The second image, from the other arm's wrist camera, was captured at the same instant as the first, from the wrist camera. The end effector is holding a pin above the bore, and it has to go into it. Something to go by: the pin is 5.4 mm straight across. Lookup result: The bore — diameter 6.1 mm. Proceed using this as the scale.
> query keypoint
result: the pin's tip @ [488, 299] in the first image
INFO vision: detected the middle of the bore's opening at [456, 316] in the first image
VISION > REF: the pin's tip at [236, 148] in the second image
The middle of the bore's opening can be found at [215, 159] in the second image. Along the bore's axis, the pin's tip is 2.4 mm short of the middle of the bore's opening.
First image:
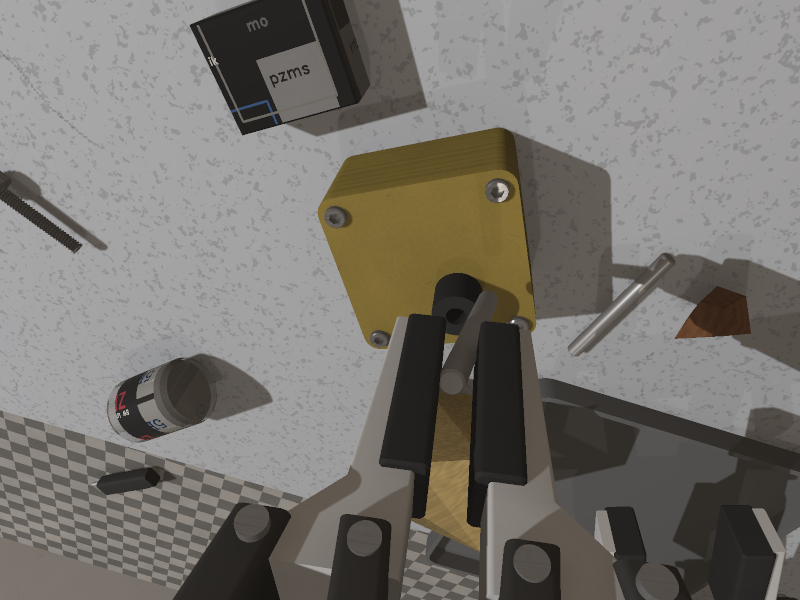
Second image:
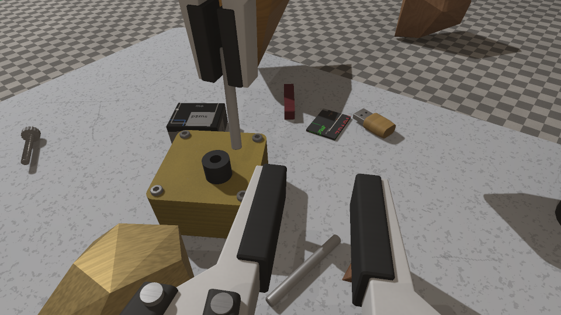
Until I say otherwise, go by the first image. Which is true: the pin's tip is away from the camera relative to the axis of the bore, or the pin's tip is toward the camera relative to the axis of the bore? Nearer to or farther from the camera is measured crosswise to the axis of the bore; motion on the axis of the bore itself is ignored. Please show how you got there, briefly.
The first image: tip at [488, 299], bore at [456, 316]
The second image: tip at [236, 148], bore at [215, 159]
Let g be the gap along the axis, d the offset away from the first image's camera, and s the offset to the right in the first image
s ≈ 8.7 mm
In the first image it looks -5.5 mm out along the axis: 0.64 g + 0.77 d - 0.03 s = -5.5
In the second image it looks 3.2 mm out along the axis: 0.75 g - 0.55 d - 0.38 s = 3.2
Solving: g = 2.3 mm, d = -8.7 mm
Final answer: Toward
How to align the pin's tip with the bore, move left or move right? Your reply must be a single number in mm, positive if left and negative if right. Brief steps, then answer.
Tip at [488, 299], bore at [456, 316]
Gap along the axis ≈ 2.4 mm
Pushed straight in, it lands at [488, 294]
Its miss has a component of 31.0 px right
Scale that way ≈ 3.57 px/mm
Offset = 31.0 / 3.57 = 8.7 mm
Final answer: 8.7
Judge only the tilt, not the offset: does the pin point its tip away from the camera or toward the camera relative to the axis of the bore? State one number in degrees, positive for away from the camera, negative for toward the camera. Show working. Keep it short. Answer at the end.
Tip at [488, 299]
50 mm back along its center line: [452, 380]
If it were straight, that would be at [485, 452]
The difference has a component of 55.5 px toward the camera
At about 3.4 px/mm, that's 55.5 / 3.4 = 16.3 mm
Its rear end leans asin(16.3 / 50) = 19° that way, so its tip points away from the camera
Final answer: 19
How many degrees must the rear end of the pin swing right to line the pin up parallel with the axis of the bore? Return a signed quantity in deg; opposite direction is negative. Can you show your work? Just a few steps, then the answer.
Tip at [488, 299]
50 mm back along its center line: [452, 380]
If it were straight, that would be at [485, 452]
The difference has a component of 37.7 px left
At about 5.25 px/mm, that's 37.7 / 5.25 = 7.2 mm
Its rear end leans asin(7.2 / 50) = 8° that way, so its tip points right
Final answer: 8
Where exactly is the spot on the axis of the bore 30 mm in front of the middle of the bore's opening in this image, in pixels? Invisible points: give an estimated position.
[448, 394]
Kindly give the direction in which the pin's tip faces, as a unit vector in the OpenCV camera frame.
[0.29, -0.30, 0.91]
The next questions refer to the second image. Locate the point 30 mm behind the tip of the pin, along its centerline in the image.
[230, 91]
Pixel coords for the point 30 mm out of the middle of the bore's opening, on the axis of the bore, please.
[205, 111]
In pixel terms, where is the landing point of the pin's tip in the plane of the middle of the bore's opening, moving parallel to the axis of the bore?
[237, 151]
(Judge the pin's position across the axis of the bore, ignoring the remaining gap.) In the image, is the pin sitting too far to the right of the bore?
Yes
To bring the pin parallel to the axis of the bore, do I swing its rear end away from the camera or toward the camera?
Toward
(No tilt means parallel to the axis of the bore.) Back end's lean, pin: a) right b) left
a
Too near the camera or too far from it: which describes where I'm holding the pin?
Too far from it.
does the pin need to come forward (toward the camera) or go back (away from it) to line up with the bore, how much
forward, 2.7 mm
